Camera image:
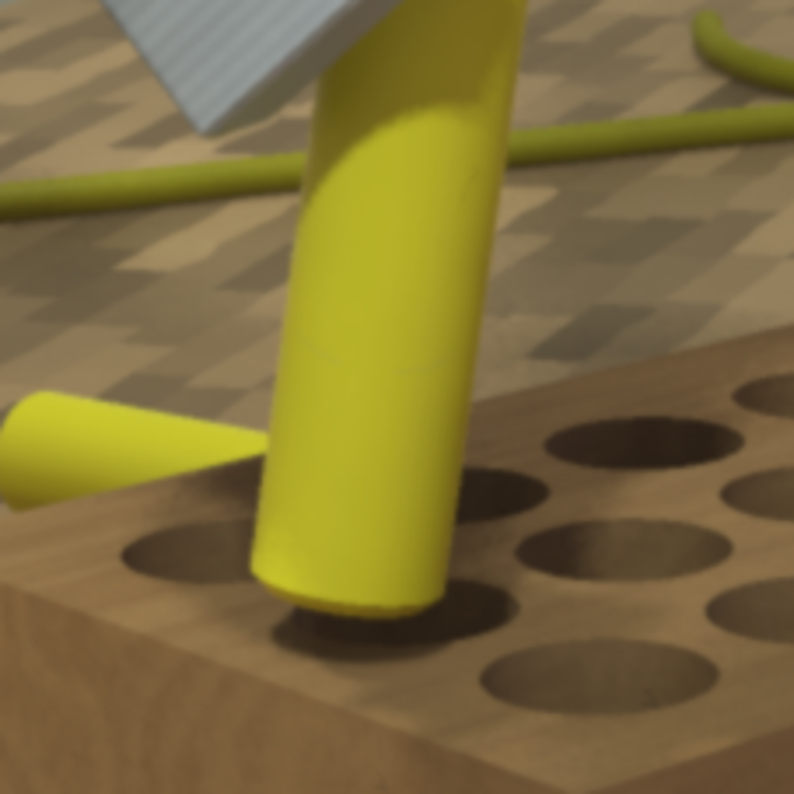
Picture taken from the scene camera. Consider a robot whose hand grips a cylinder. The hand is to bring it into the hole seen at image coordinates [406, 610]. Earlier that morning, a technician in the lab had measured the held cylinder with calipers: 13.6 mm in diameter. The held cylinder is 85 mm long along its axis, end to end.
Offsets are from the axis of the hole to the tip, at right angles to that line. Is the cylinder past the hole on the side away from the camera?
No
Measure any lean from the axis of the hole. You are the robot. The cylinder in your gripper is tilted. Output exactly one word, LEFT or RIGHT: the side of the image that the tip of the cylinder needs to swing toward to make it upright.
RIGHT
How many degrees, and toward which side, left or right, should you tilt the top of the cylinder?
10 degrees, left
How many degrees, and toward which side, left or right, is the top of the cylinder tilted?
10 degrees, right
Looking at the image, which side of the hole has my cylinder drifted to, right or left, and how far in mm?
Left, 4.3 mm
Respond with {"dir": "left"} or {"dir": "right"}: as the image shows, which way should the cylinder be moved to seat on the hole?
{"dir": "right"}
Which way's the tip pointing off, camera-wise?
Toward the camera.
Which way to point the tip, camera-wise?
Away from the camera.
